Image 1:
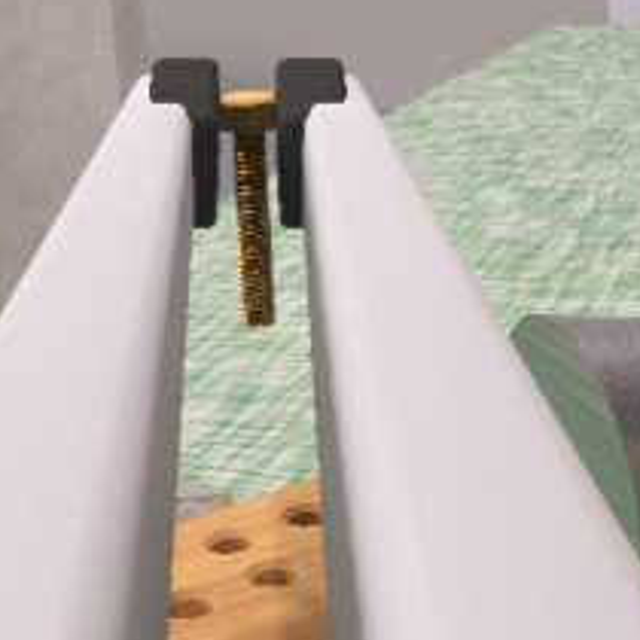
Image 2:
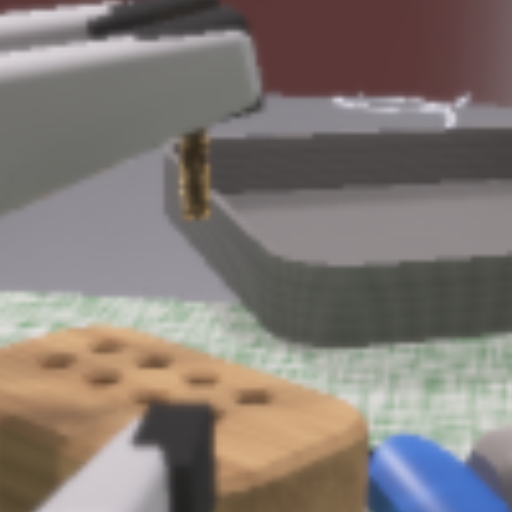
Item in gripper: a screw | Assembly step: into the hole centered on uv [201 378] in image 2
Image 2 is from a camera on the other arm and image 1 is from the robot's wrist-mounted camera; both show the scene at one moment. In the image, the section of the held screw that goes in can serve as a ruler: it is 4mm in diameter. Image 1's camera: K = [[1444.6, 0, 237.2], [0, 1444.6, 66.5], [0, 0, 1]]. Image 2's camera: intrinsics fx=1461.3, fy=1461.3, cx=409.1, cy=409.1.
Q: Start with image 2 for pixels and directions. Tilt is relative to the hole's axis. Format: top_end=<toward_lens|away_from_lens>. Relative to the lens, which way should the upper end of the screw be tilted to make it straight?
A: top_end=away_from_lens

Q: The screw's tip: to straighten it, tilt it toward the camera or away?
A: Toward, by 3°.

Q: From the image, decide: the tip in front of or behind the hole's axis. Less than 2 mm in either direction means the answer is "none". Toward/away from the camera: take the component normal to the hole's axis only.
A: in front

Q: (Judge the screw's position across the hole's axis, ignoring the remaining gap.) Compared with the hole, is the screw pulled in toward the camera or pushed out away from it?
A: Pulled in

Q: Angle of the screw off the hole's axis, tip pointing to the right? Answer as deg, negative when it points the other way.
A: +1
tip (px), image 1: [258, 323]
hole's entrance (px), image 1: [230, 540]
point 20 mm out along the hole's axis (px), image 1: [214, 371]
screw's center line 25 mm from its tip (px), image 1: [247, 100]
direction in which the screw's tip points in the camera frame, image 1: [0.05, 0.99, 0.16]
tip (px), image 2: [196, 217]
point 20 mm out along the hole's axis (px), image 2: [199, 246]
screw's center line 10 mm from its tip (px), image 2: [193, 144]
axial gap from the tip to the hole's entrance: 25.6 mm
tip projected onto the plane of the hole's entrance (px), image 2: [199, 393]
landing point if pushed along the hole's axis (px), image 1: [279, 543]

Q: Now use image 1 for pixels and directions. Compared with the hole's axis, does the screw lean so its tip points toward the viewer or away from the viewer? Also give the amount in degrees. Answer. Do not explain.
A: away, 2°

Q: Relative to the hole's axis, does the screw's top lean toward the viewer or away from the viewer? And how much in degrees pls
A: toward, 2°
